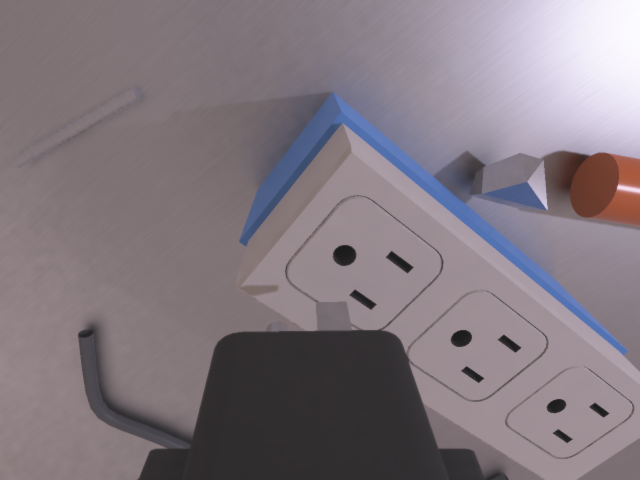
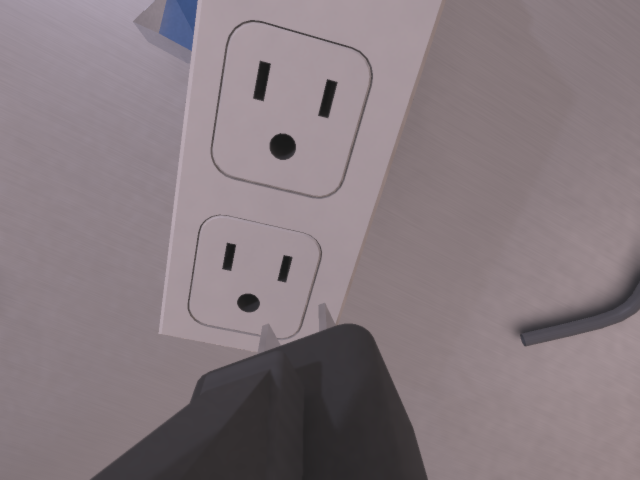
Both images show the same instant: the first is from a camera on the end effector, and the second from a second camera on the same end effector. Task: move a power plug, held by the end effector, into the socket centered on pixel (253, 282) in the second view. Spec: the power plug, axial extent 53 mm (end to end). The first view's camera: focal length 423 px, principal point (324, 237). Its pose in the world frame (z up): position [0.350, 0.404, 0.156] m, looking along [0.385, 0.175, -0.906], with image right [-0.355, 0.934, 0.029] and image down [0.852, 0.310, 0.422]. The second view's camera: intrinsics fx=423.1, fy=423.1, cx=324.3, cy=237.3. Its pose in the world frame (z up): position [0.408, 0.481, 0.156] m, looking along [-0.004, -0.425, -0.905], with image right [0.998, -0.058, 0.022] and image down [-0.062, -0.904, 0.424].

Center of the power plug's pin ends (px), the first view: (305, 328)
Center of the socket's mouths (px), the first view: (364, 269)
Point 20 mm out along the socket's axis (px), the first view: (376, 322)
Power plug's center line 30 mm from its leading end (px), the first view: (310, 457)
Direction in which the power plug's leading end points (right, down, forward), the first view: [-0.07, -0.45, 0.89]
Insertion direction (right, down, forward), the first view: [-0.03, -0.42, 0.91]
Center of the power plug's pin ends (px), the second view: (308, 343)
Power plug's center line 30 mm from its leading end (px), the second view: (308, 465)
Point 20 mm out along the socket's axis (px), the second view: (239, 337)
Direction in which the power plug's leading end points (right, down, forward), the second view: [-0.03, -0.38, 0.92]
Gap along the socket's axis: 10.9 mm
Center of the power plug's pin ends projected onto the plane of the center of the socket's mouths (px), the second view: (309, 313)
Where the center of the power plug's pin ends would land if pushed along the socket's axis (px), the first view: (306, 300)
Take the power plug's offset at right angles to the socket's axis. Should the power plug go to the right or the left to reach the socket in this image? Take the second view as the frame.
The left
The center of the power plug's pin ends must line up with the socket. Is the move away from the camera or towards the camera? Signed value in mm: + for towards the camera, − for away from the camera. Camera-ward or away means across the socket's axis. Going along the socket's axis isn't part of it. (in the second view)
7.0
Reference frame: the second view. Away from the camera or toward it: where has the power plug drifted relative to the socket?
Away from it
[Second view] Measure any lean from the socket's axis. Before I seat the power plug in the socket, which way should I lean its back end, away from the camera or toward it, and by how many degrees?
Away from the camera, by 3 degrees.
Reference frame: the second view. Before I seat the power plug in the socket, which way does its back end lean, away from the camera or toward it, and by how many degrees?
Toward the camera, by 3 degrees.
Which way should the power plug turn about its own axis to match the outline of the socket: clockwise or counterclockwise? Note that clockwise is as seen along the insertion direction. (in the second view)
Clockwise
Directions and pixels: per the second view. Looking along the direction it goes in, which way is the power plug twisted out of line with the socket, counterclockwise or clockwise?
It's twisted 37° counterclockwise out of line.
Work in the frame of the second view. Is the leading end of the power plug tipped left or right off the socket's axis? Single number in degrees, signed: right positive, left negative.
0
